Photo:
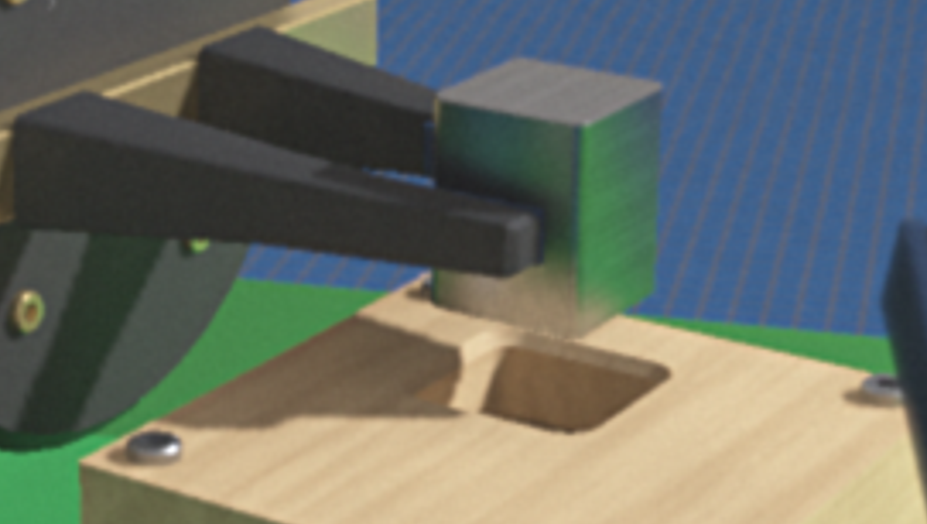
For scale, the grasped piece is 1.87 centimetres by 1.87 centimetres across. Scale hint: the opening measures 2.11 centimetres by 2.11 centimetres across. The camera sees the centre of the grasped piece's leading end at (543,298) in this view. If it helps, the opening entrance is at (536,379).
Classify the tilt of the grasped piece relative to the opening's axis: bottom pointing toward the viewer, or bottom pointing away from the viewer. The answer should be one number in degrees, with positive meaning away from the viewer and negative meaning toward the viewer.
0

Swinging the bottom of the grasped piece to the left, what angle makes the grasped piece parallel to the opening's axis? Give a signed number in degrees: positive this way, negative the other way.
0

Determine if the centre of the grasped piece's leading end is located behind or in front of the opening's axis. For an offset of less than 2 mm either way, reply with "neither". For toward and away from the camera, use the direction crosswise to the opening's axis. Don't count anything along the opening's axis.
neither

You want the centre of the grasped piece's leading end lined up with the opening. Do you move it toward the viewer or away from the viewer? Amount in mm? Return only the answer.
0.9 mm toward

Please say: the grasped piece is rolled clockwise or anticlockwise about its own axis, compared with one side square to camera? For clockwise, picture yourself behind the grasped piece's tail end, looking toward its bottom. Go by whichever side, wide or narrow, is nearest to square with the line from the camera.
clockwise

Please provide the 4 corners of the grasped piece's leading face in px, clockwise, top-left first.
(426,306), (512,258), (659,291), (577,342)

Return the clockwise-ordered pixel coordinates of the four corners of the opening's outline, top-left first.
(404,388), (502,330), (667,369), (575,432)

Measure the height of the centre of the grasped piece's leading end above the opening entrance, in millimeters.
9.1

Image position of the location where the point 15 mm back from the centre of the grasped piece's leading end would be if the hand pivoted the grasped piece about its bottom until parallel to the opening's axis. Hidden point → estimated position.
(547,168)

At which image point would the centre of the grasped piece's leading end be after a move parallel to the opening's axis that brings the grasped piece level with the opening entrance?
(541,376)
